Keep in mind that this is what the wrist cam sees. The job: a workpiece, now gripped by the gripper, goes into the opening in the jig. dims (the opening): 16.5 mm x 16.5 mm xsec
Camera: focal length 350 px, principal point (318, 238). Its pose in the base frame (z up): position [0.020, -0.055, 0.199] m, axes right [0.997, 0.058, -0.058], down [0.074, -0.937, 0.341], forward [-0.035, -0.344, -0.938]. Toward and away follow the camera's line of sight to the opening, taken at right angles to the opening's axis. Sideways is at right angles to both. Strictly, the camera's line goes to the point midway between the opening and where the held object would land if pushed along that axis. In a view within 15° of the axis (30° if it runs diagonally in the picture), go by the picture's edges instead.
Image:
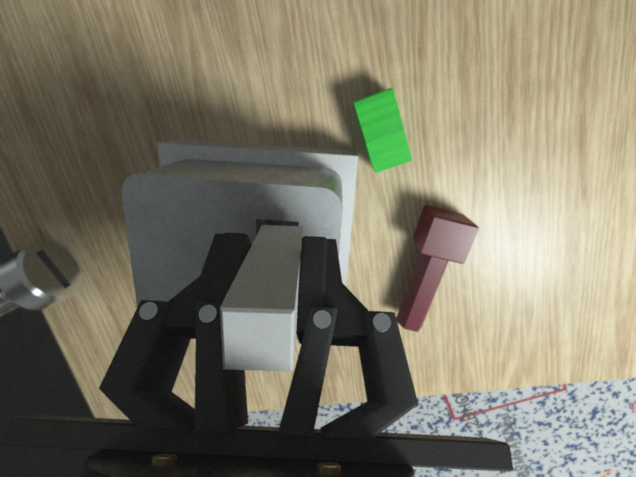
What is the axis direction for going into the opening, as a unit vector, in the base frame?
[0.00, 0.00, -1.00]

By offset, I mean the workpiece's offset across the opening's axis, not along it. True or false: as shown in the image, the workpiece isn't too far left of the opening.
True

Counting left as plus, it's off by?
-3 mm

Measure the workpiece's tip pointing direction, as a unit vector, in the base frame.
[-0.07, -0.04, -1.00]

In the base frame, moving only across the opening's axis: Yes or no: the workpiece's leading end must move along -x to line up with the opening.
yes

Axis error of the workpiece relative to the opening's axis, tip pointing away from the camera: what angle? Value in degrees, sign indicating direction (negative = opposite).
4

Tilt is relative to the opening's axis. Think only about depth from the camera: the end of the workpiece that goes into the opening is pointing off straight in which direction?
Away from the camera

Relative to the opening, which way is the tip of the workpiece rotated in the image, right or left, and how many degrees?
Left, 3 degrees

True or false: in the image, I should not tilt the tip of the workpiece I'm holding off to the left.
True

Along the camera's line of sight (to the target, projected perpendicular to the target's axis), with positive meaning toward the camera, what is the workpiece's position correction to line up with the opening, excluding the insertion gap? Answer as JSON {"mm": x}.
{"mm": -3}

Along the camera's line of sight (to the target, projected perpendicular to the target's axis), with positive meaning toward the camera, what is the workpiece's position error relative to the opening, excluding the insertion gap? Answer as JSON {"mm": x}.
{"mm": 3}

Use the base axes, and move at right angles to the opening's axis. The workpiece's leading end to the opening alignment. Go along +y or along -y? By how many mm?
2 mm -y
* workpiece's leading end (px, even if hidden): (282, 244)
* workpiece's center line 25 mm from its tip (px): (275, 271)
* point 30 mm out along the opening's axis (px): (260, 273)
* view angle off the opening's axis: 23°
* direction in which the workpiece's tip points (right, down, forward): [-0.01, -0.31, 0.95]
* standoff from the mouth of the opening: 8 mm
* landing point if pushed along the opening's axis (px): (285, 237)
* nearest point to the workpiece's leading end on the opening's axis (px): (273, 247)
